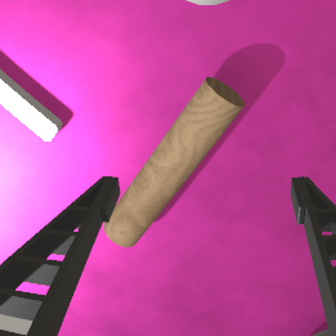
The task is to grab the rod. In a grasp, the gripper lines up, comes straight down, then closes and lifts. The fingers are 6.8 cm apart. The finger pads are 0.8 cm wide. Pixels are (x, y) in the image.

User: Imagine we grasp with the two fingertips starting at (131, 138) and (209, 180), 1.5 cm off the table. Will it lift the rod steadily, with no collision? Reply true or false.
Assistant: true
